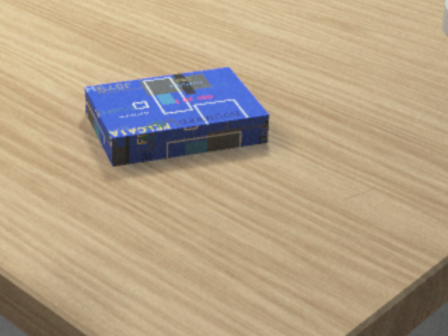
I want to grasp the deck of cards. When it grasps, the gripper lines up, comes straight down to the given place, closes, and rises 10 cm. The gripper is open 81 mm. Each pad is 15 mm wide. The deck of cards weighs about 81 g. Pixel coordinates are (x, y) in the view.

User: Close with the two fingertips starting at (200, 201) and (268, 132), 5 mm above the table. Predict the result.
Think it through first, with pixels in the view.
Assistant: Way in: a finger hits the deck of cards at (258, 109).
Answer: A finger hits the deck of cards on the way in.
